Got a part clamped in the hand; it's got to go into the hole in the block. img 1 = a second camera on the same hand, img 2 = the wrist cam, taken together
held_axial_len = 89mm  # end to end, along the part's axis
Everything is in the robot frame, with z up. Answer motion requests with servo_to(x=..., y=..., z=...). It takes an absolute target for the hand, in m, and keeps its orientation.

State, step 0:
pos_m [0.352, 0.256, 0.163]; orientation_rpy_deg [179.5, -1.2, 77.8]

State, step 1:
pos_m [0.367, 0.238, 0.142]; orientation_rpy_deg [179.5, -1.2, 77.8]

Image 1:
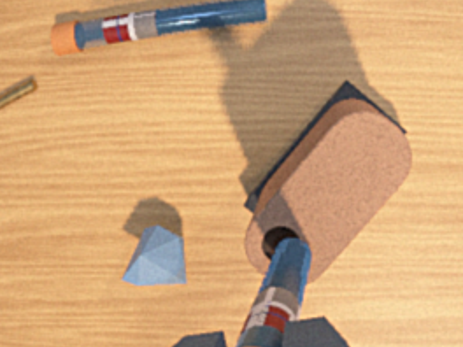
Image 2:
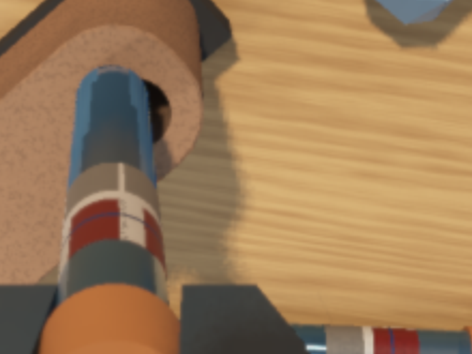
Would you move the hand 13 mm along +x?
servo_to(x=0.380, y=0.238, z=0.142)

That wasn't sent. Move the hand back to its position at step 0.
servo_to(x=0.352, y=0.256, z=0.163)
